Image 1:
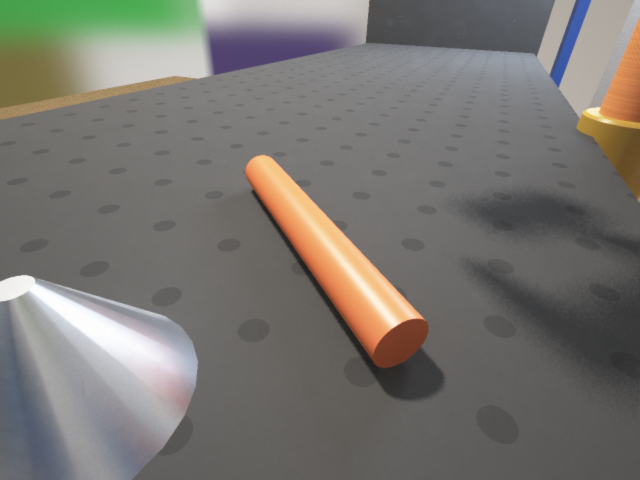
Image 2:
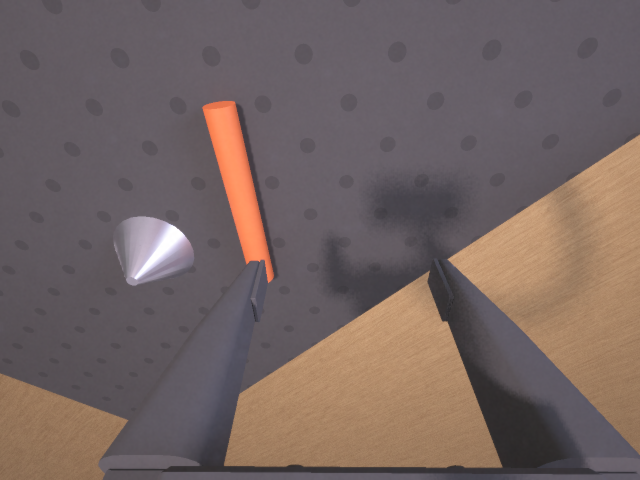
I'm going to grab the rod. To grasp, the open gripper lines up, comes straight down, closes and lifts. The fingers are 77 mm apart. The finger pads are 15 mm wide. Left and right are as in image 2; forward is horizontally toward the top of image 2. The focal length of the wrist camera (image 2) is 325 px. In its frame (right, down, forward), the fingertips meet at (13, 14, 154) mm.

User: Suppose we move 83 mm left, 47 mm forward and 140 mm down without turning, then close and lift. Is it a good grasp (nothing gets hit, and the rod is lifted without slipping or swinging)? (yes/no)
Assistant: yes
